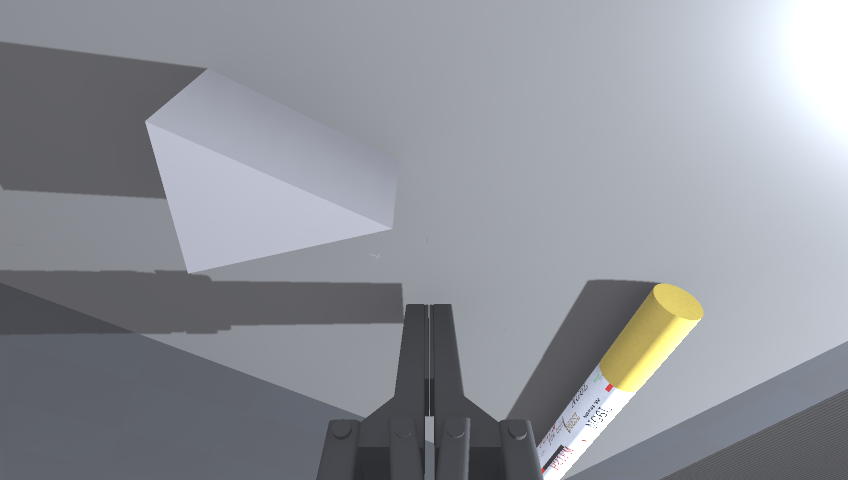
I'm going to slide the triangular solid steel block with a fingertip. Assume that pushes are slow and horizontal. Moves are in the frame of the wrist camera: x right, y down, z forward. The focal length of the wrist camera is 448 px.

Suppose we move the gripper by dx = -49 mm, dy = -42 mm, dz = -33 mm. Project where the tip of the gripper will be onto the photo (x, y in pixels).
(245, 188)

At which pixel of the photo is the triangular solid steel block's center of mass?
(265, 177)

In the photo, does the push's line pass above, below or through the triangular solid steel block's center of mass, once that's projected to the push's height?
Below it

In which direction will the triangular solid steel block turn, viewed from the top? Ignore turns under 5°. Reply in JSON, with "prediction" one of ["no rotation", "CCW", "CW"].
{"prediction": "CW"}
